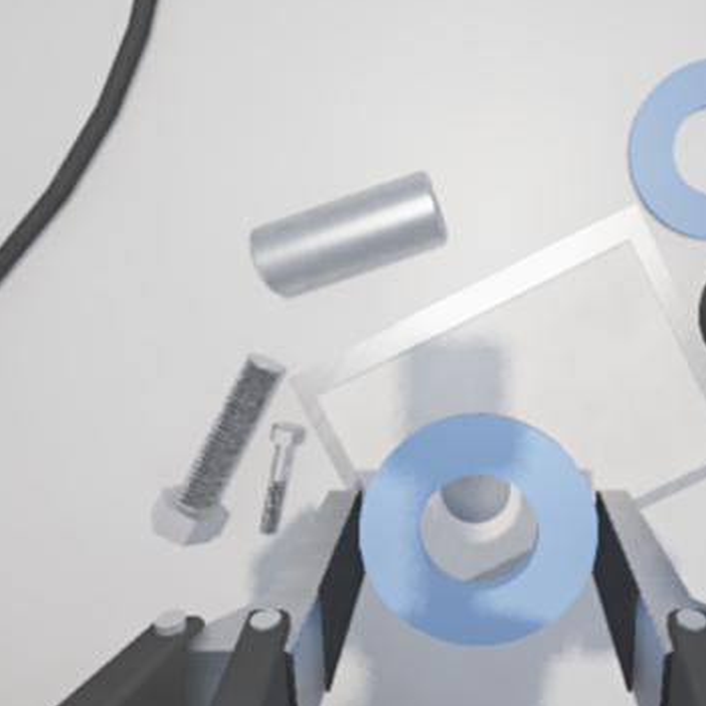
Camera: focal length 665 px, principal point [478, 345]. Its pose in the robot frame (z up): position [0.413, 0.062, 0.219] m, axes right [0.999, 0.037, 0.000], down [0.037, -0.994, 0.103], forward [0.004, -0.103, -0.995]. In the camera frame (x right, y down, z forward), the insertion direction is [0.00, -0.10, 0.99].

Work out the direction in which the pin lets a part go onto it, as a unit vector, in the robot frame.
[0.00, 0.00, -1.00]
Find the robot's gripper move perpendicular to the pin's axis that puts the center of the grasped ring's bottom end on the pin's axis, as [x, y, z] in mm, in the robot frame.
[-0.8, 1.2, 0.0]
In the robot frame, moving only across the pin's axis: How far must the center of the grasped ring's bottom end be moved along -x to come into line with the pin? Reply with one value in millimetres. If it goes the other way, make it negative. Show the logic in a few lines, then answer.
Move right ≈ -0.8 mm, along [1.00, 0.03, 0.00]
Move to the far side ≈ -1.2 mm, along [0.03, -1.00, 0.00]
x: -0.8 × 1.0 + -1.2 × 0.03 = -0.8 mm
Answer: 0.8
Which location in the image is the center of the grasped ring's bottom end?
[478, 526]
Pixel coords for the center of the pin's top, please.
[475, 489]
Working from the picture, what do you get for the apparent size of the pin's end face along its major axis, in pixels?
70 px
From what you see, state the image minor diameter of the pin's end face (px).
68 px
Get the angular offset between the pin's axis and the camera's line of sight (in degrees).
18 degrees
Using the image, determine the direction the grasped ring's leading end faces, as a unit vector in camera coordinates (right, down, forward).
[0.00, -0.10, 0.99]
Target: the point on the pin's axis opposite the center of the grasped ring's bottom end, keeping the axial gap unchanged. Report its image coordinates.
[475, 521]
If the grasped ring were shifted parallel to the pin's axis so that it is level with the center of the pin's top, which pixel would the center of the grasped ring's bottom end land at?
[478, 493]
